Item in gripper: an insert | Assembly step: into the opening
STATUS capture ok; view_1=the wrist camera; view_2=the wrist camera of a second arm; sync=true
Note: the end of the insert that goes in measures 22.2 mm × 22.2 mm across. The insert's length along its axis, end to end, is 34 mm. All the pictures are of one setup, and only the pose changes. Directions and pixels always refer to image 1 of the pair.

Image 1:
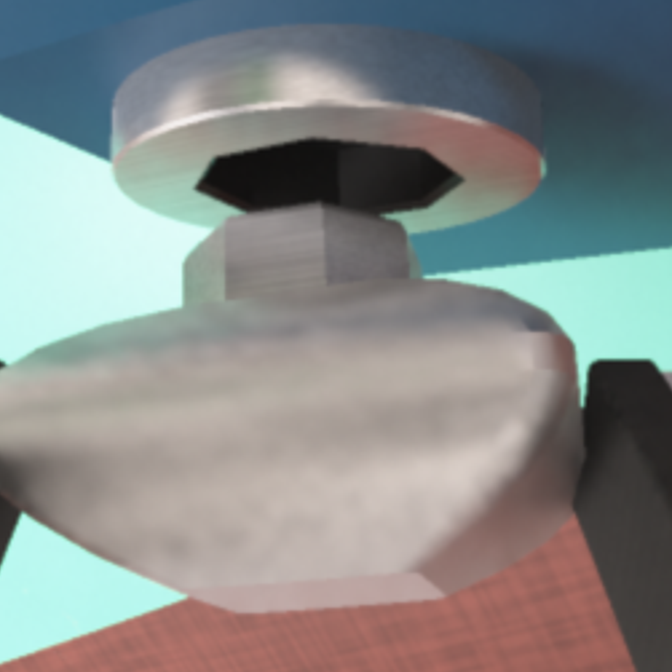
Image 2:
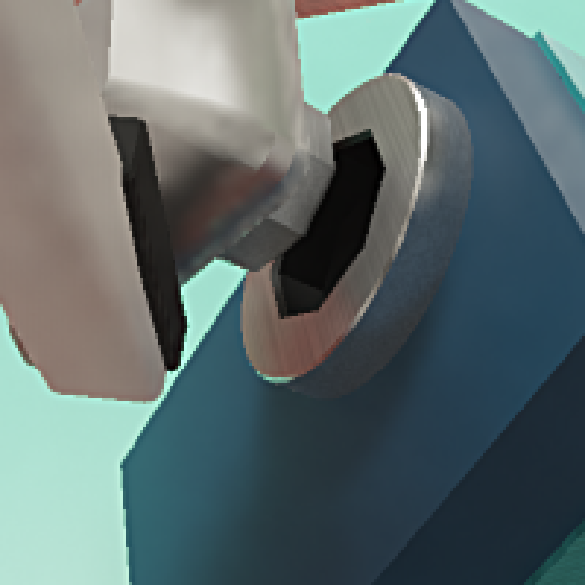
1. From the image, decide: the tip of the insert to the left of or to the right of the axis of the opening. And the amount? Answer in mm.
left, 2.5 mm

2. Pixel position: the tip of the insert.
[302, 254]

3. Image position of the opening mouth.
[328, 184]

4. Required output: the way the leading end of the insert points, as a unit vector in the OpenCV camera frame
[-0.04, -0.94, 0.34]

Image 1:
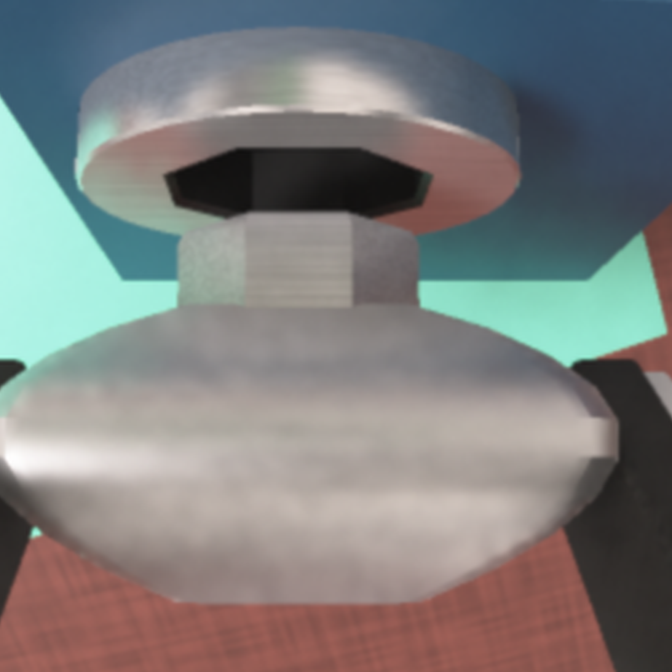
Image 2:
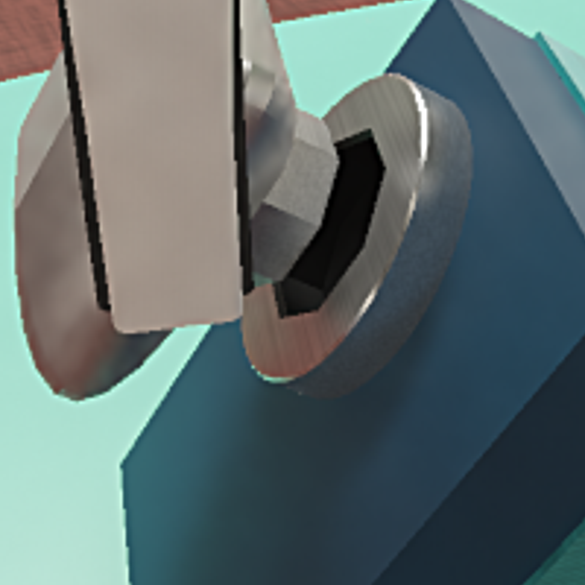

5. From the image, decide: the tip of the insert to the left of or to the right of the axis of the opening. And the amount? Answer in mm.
0.0 mm

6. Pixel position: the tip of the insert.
[298, 243]

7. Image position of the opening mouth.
[298, 190]

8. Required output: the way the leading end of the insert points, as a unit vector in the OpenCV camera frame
[0.00, -0.99, 0.17]

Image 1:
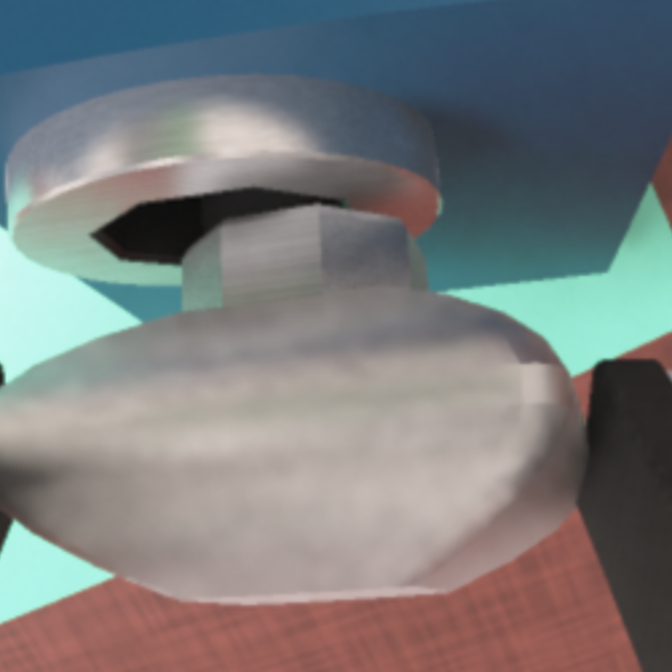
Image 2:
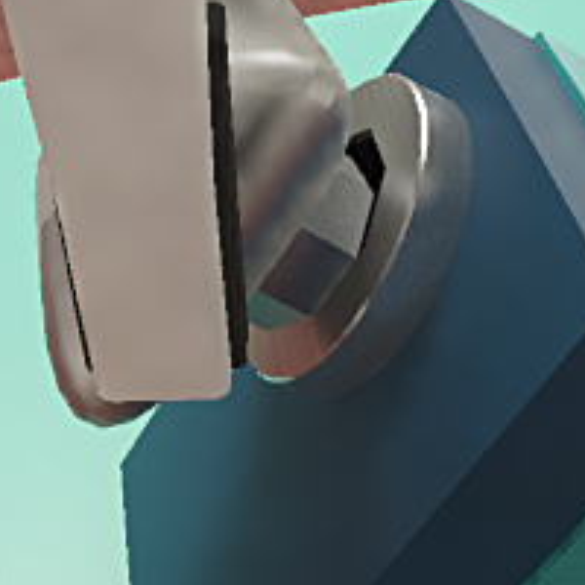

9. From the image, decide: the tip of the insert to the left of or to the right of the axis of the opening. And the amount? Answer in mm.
right, 7.6 mm

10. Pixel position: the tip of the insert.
[304, 248]

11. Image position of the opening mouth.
[226, 232]

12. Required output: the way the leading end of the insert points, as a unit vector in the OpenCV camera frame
[-0.04, -0.97, 0.26]

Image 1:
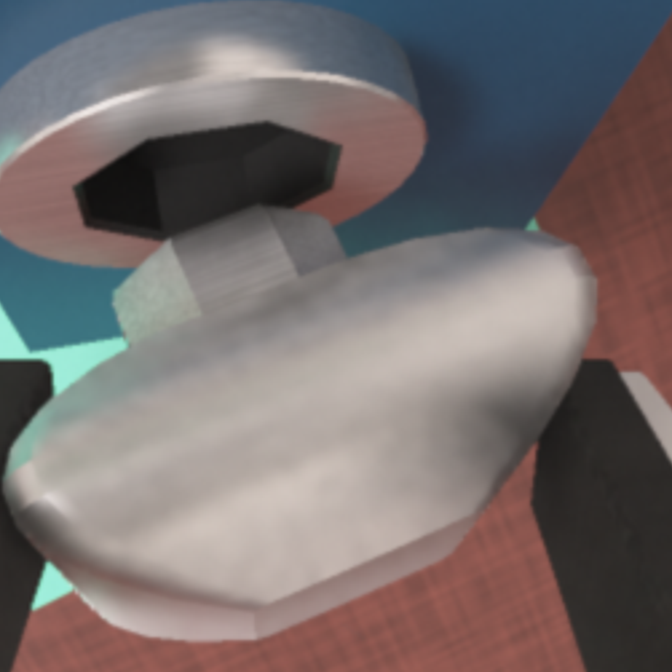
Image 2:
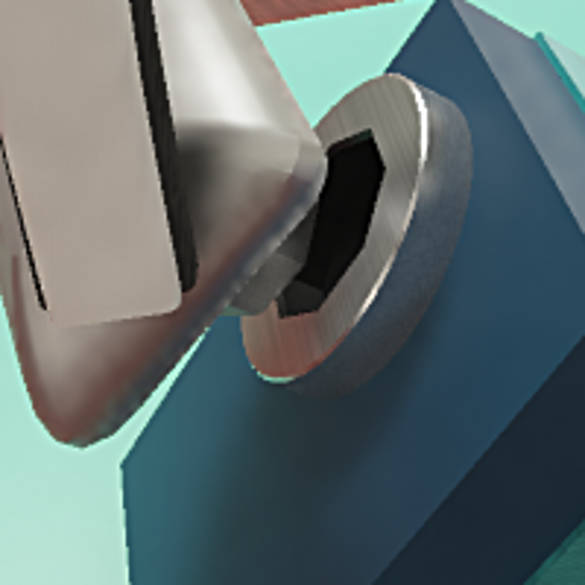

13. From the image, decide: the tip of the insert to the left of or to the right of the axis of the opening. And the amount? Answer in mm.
left, 0.4 mm

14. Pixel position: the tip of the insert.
[218, 271]

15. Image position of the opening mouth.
[208, 187]

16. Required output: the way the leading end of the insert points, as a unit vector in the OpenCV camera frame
[-0.41, -0.85, 0.34]

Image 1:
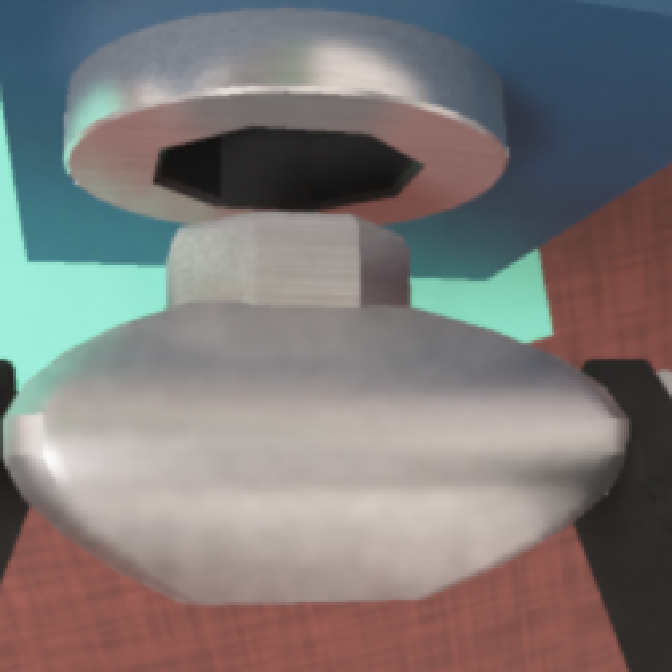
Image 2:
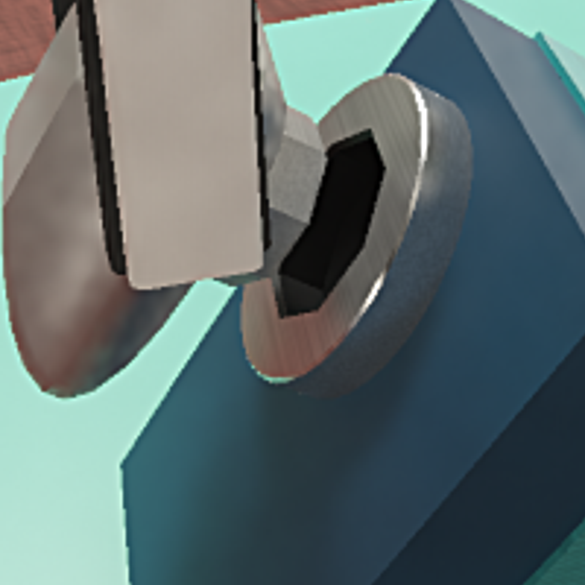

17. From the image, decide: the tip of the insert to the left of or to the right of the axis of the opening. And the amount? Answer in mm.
left, 0.1 mm

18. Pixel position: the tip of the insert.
[284, 243]

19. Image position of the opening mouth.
[285, 174]

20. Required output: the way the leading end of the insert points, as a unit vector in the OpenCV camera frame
[-0.01, -0.98, 0.17]

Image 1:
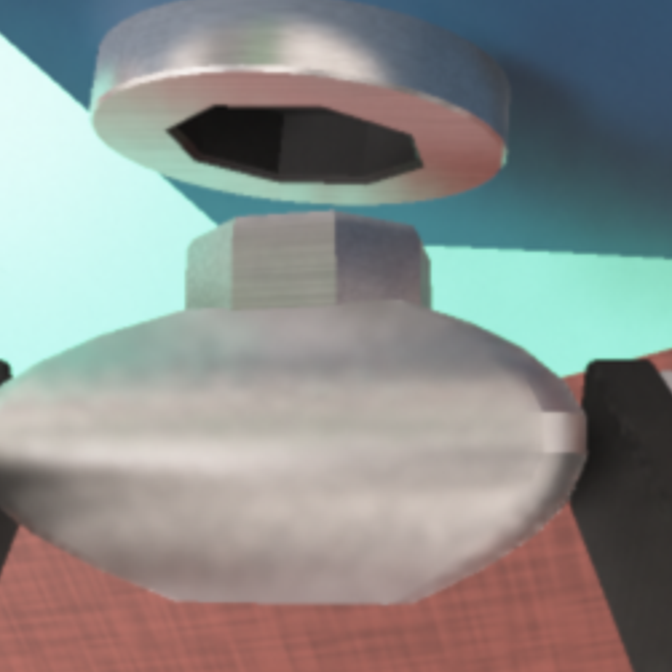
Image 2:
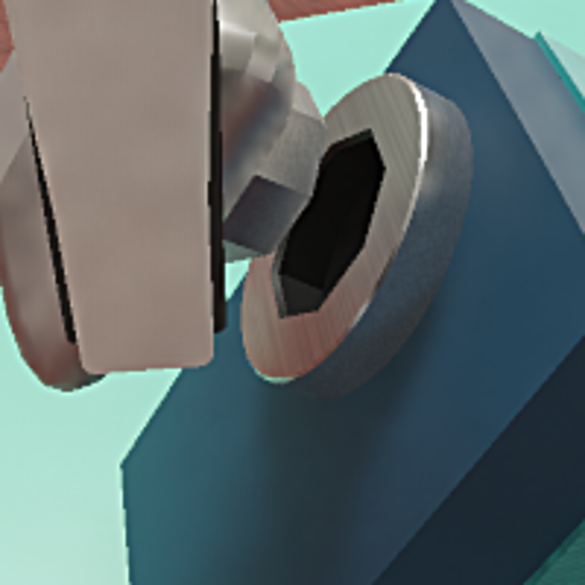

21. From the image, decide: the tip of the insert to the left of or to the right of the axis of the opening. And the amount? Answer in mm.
right, 2.3 mm

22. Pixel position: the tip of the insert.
[310, 243]

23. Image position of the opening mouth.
[296, 148]

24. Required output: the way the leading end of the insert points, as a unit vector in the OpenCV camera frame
[0.00, -0.99, 0.17]
